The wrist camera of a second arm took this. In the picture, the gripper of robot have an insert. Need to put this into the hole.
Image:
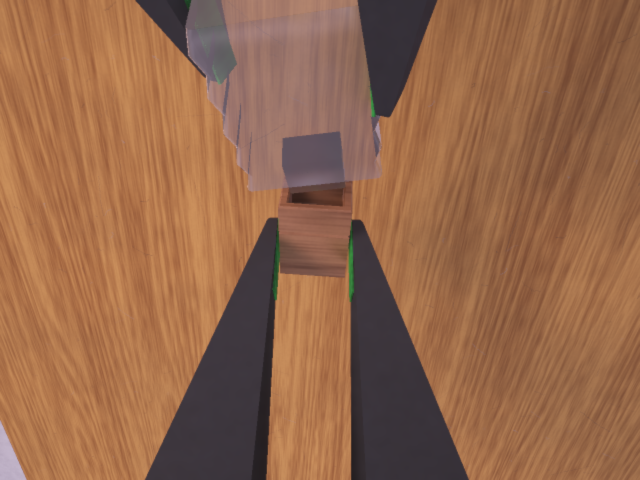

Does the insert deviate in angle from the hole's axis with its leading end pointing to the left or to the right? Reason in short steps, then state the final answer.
Leading end at (317, 177)
30 mm back along its center line: (293, 64)
If it were straight, that would be at (323, 39)
The difference has a component of 28.7 px to the left
At about 5.76 px/mm, that's 28.7 / 5.76 = 5.0 mm
Its rear end leans asin(5.0 / 30) = 10° that way, so its leading end points to the right
Answer: right

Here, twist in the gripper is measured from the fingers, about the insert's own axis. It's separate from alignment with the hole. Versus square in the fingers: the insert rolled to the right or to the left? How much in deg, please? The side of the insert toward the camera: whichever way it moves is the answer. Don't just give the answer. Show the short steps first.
Across its leading end, its midline runs from (292, 180) to (343, 175)
Square in the fingers, that would run from (294, 171) to (341, 184)
So it's rolled about 26° to the right
Answer: right, 26°

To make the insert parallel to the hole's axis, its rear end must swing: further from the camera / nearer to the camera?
further

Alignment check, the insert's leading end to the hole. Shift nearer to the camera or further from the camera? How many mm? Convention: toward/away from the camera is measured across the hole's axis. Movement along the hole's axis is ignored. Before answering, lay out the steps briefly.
Leading end at (317, 177), hole at (316, 192)
Gap along the axis ≈ 7.1 mm
Pushed straight in, it lands at (316, 202)
Its miss has a component of 9.7 px nearer to the camera
Scale that way ≈ 2.55 px/mm
Offset = 9.7 / 2.55 = 3.8 mm
Answer: further, 3.8 mm

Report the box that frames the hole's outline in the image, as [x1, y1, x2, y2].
[288, 180, 343, 205]

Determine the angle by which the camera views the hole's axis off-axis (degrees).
53°

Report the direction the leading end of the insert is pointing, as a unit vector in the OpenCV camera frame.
[0.13, 0.51, 0.85]

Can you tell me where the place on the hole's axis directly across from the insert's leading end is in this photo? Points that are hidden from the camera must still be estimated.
(317, 168)
